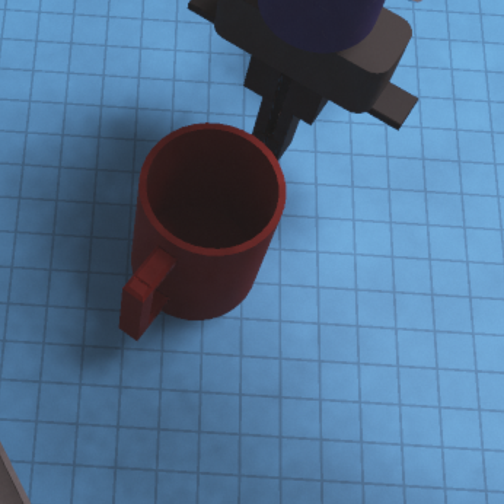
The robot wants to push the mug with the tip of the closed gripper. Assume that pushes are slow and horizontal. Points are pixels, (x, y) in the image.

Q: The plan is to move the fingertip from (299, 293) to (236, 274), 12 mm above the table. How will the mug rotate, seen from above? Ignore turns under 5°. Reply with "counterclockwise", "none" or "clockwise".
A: none
